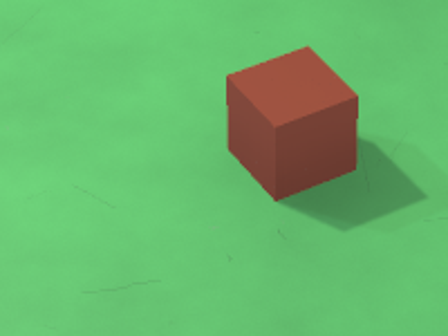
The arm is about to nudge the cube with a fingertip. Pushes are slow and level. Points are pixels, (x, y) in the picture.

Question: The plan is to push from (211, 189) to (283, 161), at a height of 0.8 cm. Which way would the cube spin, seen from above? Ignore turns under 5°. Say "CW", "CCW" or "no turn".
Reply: CCW
